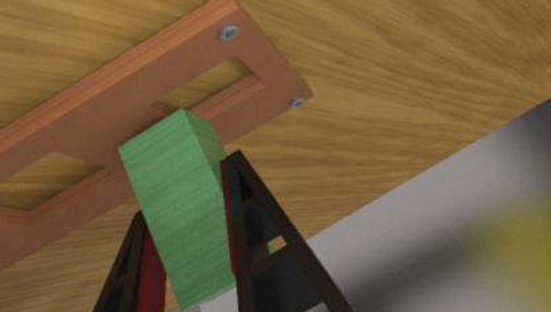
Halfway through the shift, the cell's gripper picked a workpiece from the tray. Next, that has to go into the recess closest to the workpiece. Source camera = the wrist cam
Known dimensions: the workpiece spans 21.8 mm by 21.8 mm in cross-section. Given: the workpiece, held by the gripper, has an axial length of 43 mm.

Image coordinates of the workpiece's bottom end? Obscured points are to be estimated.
(165, 133)

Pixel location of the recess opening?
(210, 95)

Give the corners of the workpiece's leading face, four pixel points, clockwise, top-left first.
(117, 148), (182, 107), (209, 120), (151, 156)

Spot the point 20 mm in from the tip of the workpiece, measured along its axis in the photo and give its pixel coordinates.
(194, 198)

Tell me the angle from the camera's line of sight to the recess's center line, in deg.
66

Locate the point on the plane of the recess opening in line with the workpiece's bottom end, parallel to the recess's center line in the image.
(162, 126)

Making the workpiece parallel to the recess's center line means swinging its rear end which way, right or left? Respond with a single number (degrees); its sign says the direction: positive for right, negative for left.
-3

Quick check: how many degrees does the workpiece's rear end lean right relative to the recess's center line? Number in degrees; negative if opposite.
3

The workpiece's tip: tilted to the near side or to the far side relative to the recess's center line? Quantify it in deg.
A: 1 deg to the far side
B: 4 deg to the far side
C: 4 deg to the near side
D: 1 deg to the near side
C

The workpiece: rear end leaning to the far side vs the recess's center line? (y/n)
Yes

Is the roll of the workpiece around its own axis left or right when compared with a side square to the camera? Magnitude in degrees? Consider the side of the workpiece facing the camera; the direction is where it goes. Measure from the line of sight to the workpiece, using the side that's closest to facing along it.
18 deg left

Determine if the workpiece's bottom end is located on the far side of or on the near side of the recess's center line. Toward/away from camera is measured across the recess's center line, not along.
Far side

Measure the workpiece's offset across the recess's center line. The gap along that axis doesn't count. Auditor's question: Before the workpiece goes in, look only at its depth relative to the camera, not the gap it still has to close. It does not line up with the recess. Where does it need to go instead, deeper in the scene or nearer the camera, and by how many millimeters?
Nearer the camera, 7 mm

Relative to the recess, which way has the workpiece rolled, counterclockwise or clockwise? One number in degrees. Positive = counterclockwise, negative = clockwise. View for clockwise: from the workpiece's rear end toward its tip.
-1

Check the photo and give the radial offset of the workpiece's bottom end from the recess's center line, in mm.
18
